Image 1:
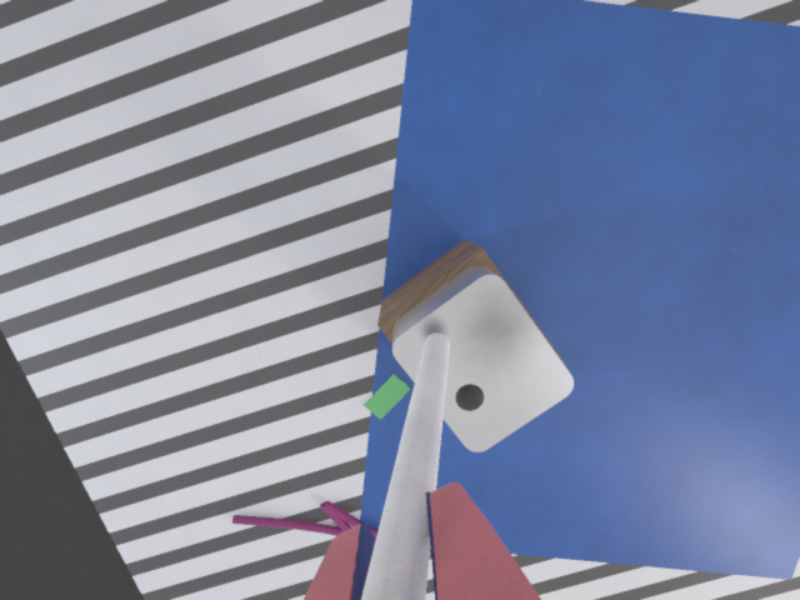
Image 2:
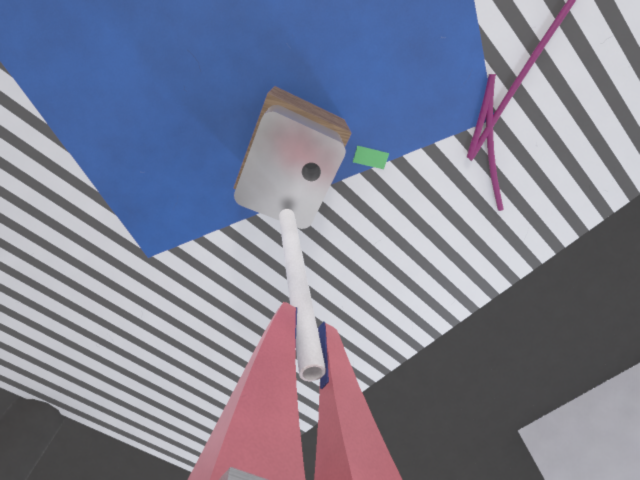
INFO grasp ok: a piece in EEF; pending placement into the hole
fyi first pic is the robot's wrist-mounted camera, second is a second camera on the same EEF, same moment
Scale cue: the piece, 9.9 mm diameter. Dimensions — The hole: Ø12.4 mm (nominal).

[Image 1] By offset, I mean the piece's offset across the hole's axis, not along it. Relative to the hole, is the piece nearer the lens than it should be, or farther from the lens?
Nearer
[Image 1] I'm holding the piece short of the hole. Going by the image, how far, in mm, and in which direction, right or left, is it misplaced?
5.9 mm, left
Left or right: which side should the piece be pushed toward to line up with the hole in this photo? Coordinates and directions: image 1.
right
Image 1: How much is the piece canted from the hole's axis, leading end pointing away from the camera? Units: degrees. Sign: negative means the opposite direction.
-1.1
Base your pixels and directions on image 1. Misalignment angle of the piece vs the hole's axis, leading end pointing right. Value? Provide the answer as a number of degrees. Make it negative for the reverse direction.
9.1
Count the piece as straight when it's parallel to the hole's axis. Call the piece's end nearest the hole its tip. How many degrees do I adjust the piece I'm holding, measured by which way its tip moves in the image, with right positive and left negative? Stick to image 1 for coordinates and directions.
-9.1°
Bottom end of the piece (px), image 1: (437, 344)
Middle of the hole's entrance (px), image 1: (469, 397)
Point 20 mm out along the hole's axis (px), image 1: (477, 419)
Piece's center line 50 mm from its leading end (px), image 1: (426, 408)
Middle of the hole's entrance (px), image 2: (311, 172)
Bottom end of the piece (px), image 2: (286, 215)
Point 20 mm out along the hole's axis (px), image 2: (311, 182)
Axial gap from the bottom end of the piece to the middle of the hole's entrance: 9.7 mm
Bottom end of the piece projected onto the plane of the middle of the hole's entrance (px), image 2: (287, 209)
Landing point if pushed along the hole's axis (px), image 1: (435, 337)
